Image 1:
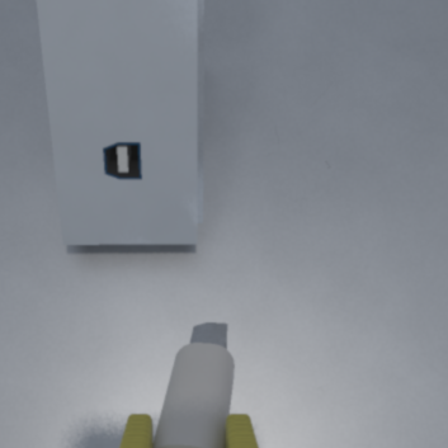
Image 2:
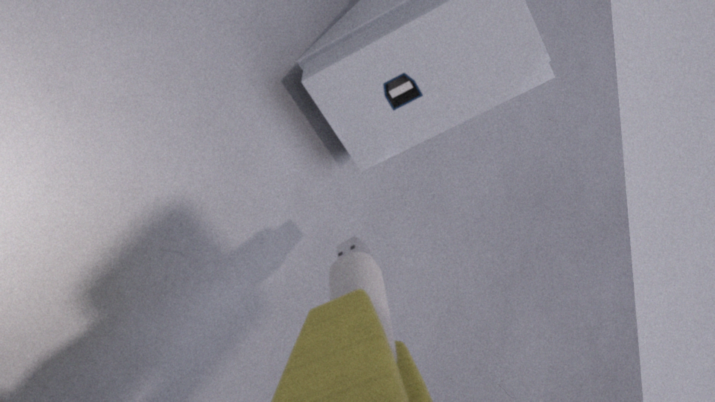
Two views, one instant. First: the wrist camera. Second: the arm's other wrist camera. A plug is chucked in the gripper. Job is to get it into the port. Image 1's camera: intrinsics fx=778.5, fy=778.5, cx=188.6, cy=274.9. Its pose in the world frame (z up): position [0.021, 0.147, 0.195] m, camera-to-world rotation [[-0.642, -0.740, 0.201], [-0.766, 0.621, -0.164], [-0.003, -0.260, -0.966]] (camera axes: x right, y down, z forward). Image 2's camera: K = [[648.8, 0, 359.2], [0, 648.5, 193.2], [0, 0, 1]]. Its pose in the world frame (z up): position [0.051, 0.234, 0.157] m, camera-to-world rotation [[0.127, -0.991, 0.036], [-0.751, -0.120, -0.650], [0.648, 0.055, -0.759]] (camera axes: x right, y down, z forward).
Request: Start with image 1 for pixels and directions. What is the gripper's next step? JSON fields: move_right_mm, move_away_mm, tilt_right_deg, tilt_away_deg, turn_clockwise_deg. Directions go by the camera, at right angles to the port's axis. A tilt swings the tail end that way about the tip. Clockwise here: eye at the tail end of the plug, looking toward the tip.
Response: {"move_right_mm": -21.6, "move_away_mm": -25.3, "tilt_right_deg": 7, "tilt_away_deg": 8, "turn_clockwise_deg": 0}
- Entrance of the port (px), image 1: (122, 161)
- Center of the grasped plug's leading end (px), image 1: (210, 338)
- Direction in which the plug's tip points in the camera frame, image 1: [0.12, -0.42, 0.90]
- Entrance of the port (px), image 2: (401, 90)
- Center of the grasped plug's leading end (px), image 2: (352, 250)
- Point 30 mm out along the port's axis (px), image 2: (407, 143)
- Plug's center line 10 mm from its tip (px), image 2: (354, 270)
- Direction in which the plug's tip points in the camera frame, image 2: [-0.06, -0.39, 0.92]
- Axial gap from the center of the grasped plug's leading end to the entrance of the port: 32.5 mm
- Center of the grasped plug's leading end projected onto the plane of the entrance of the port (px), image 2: (353, 184)
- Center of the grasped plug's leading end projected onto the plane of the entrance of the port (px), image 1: (207, 258)

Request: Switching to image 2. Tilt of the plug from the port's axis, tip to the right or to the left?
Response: Left

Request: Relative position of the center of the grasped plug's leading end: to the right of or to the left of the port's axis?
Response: Left
